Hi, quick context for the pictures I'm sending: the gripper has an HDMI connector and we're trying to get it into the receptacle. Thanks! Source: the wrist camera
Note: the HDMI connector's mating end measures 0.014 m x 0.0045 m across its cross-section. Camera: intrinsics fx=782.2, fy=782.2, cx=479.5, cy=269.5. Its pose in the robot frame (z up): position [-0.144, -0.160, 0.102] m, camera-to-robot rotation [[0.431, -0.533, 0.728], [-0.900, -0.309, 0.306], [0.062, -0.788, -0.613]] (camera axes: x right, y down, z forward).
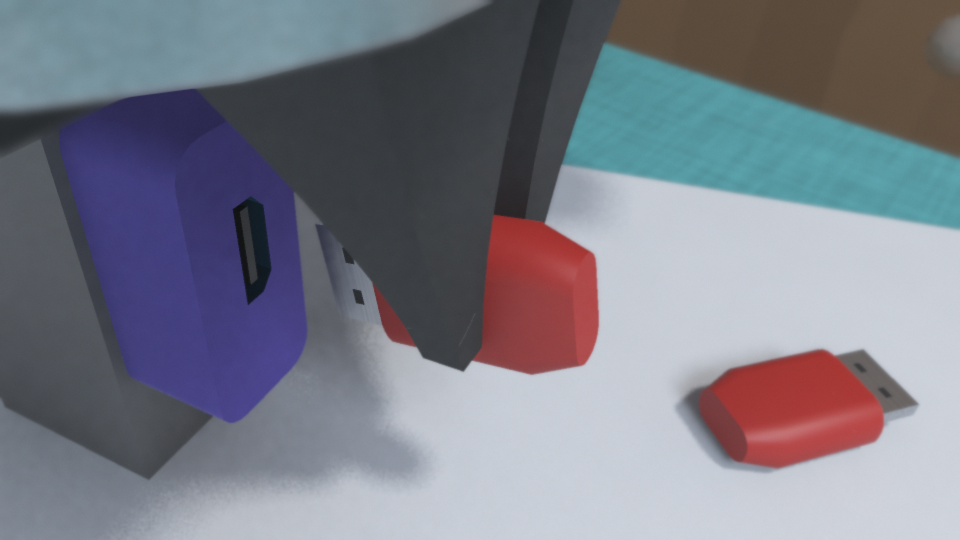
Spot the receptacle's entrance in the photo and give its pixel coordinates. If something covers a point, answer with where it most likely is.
(254, 248)
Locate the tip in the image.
(336, 262)
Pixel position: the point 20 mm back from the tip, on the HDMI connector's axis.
(472, 288)
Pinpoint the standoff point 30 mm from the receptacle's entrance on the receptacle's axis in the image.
(470, 328)
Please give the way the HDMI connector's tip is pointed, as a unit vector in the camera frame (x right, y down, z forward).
[-0.88, -0.16, 0.44]
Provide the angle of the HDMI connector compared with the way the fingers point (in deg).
83
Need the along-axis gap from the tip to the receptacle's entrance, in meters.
0.0080
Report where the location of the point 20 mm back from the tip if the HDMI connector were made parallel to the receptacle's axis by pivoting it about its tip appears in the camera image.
(475, 312)
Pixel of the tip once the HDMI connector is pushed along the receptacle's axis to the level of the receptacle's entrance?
(285, 243)
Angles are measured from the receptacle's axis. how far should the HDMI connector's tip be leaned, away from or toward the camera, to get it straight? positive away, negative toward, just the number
-9°
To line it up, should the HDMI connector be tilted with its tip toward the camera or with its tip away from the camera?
Tilt it 9° with its tip toward the camera.
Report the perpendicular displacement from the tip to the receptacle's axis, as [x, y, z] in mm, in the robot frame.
[-5.9, 0.0, 2.9]
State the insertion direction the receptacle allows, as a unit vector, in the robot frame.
[0.00, 1.00, 0.00]
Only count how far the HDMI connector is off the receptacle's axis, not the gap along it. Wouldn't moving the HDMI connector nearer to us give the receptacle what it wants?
Yes
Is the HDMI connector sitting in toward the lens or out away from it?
out
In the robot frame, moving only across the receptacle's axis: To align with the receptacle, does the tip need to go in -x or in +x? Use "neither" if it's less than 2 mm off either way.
-x
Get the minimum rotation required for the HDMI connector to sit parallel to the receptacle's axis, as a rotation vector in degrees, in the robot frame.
[12, 0, 1]
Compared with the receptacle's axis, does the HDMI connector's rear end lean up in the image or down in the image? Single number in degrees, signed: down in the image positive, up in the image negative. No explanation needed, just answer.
-7
